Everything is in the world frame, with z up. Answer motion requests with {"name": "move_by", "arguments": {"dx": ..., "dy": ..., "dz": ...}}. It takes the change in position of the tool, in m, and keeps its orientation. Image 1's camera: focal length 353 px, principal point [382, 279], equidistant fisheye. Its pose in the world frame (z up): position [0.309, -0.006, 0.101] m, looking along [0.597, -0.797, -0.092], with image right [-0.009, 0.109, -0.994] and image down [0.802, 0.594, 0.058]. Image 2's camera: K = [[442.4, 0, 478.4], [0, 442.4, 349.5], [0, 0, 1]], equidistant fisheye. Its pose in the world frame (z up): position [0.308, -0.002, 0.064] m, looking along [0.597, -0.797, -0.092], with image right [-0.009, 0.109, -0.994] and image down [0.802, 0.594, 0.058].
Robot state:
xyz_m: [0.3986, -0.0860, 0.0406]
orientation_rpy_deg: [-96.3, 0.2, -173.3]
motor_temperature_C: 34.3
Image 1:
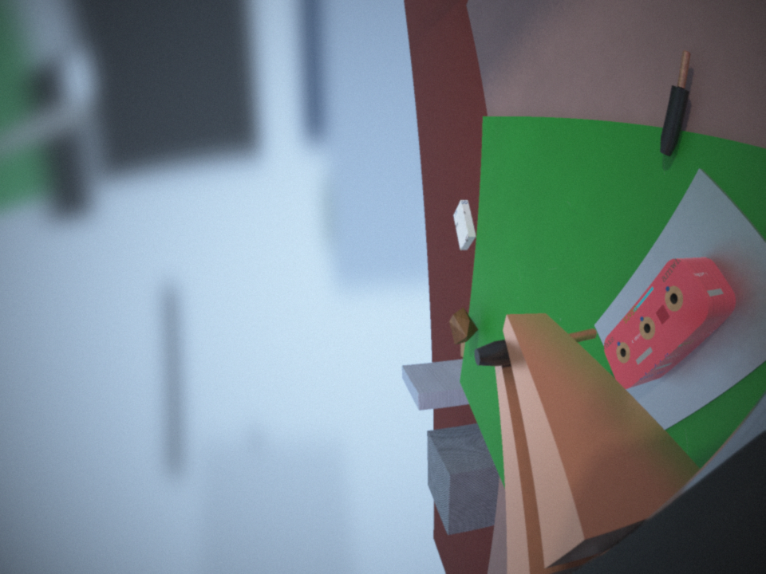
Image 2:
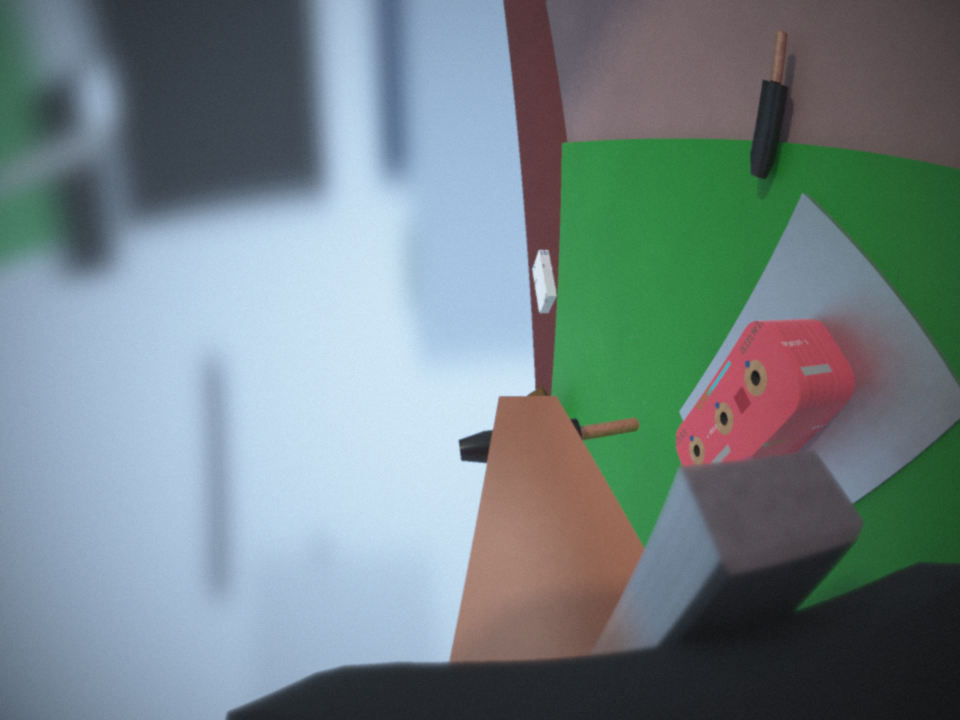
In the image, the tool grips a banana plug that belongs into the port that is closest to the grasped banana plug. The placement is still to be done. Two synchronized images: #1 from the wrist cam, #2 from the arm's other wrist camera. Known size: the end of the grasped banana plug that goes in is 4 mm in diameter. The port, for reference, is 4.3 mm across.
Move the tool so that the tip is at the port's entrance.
{"name": "move_by", "arguments": {"dx": -0.0007, "dy": 0.0034, "dz": -0.0289}}
